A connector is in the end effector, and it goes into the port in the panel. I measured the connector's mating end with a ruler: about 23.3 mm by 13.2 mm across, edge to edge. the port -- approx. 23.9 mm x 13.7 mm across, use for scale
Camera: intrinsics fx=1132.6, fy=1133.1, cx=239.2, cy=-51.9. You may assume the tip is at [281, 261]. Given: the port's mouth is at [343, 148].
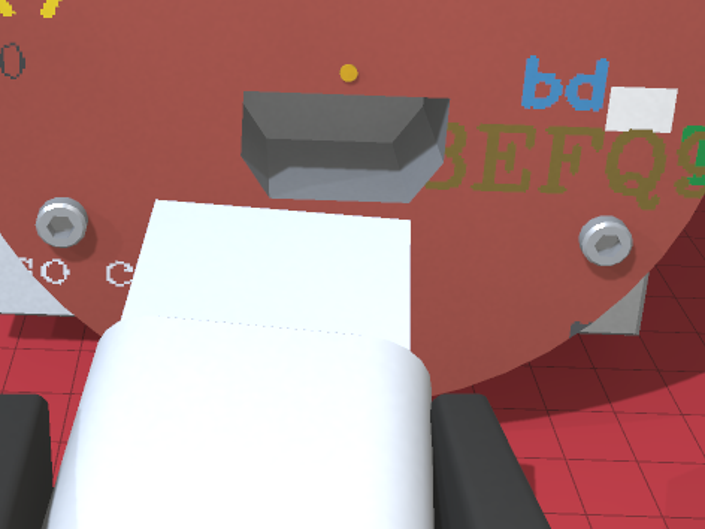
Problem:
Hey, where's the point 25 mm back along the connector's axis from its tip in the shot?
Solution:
[247, 502]
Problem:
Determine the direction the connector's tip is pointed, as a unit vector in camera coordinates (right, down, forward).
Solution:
[0.13, -0.48, 0.86]
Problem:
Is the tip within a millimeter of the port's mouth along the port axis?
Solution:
no
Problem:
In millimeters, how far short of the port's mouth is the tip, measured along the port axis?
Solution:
26.6 mm
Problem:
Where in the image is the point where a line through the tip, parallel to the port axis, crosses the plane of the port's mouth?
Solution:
[273, 134]
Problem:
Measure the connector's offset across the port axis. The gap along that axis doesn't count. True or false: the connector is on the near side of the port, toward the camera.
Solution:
True
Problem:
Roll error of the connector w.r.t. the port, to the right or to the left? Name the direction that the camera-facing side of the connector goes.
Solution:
left
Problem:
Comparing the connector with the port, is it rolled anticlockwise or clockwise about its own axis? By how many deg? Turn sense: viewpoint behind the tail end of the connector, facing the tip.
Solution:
anticlockwise, 2°
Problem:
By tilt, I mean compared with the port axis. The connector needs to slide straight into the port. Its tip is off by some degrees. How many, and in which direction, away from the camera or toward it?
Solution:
11 degrees, toward the camera.
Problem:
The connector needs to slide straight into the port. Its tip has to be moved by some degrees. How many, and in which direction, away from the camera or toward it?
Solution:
11 degrees, away from the camera.
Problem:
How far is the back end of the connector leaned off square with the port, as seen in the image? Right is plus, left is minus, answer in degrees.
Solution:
-9°
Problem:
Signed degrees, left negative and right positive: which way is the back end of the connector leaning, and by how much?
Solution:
-9°
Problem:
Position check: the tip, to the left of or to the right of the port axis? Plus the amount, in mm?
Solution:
left, 7.9 mm
